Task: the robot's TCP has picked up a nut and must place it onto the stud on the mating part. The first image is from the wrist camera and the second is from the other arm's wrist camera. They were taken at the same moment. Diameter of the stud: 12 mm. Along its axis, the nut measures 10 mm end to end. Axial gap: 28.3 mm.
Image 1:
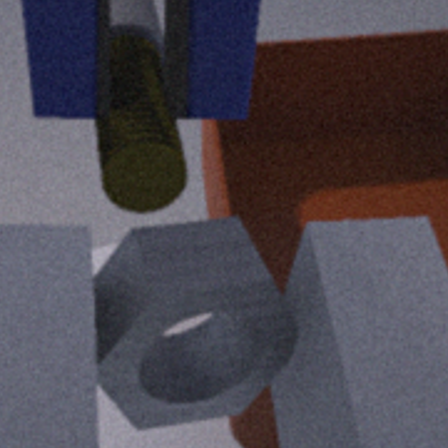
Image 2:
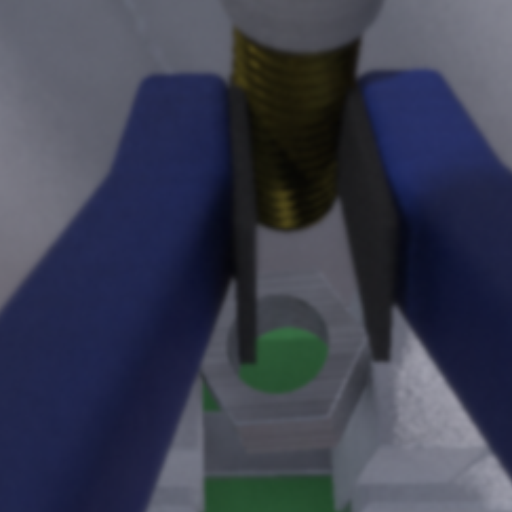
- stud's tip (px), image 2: (284, 186)

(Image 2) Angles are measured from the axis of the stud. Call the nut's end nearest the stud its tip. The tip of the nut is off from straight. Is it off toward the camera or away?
toward

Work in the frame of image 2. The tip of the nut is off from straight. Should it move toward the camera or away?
away
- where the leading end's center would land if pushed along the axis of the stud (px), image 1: (148, 148)
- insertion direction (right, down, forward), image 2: [-0.02, -0.65, -0.76]
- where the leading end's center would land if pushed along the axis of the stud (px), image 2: (287, 228)
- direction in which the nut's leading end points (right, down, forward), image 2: [-0.18, -0.63, -0.76]
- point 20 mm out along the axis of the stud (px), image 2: (278, 272)
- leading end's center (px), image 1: (173, 292)

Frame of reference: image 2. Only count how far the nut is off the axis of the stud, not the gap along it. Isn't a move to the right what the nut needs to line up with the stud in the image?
No

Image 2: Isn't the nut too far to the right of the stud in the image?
Yes
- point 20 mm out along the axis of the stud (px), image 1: (161, 278)
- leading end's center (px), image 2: (277, 342)
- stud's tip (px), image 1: (145, 180)

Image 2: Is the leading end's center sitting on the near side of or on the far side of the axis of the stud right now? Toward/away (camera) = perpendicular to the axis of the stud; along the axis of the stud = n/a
near side

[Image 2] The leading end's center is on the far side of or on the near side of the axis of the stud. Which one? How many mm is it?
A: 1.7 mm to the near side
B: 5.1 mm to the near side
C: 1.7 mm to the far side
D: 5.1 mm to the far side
B
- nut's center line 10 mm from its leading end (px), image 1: (201, 358)

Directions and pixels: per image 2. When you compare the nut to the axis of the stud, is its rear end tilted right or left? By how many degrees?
right, 9 degrees

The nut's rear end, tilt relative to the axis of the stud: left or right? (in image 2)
right
